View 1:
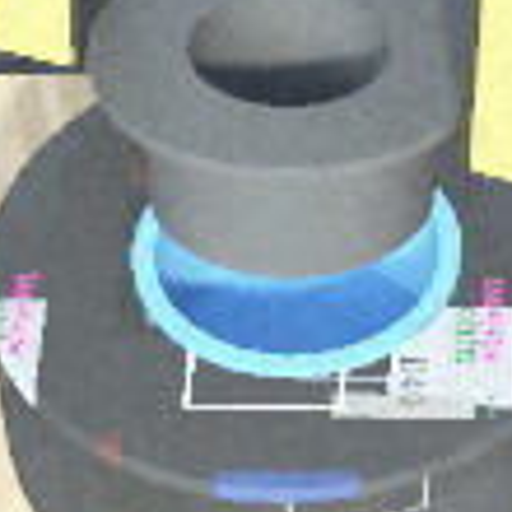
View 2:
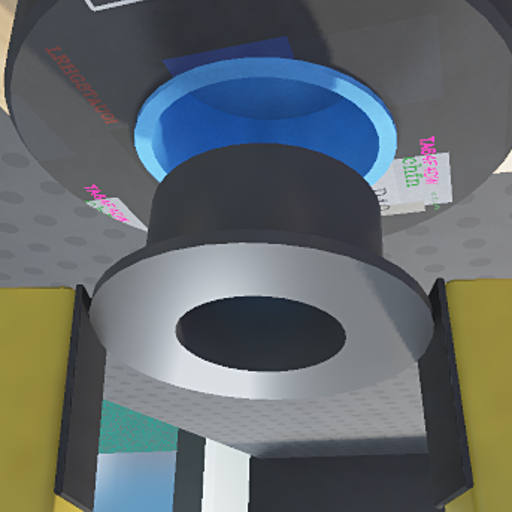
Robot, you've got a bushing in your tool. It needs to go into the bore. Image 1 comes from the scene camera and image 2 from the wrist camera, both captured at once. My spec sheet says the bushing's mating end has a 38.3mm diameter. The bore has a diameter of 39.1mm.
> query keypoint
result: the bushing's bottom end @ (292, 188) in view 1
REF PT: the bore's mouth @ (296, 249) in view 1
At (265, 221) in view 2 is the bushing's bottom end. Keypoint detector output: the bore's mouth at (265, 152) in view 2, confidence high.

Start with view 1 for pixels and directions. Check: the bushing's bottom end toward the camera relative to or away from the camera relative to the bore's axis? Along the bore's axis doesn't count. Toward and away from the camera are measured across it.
toward

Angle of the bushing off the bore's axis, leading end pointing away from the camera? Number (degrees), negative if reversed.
-8

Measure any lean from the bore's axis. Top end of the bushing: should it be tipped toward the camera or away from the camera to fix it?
toward

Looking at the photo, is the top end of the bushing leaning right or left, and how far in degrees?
Right, 2°

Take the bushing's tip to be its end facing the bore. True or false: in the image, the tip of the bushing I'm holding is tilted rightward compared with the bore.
False
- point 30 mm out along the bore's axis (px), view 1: (285, 79)
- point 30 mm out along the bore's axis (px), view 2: (259, 315)
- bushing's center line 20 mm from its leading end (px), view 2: (260, 327)
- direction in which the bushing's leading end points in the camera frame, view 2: [0.05, -0.88, 0.48]
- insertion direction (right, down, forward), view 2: [0.03, -0.93, 0.35]
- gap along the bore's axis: 13 mm
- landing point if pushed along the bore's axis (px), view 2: (267, 157)
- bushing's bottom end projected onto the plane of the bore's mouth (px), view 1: (296, 257)

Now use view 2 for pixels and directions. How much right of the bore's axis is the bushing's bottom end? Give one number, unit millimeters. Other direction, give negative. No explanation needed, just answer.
1

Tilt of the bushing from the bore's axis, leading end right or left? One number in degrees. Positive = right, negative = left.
1
